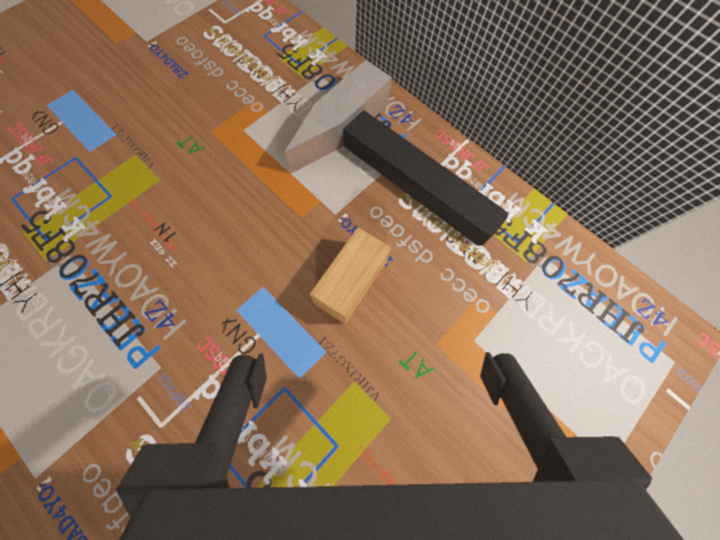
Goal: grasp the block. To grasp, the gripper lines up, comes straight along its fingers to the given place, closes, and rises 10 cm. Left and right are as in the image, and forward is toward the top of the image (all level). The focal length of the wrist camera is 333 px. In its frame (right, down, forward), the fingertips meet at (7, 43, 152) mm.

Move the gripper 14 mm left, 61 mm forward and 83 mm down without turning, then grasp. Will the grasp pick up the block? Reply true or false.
true

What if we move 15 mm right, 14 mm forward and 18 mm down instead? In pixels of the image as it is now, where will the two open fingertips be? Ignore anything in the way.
(305, 339) and (495, 338)

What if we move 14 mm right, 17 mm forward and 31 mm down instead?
(307, 335) and (482, 334)

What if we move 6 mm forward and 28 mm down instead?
(278, 356) and (461, 354)
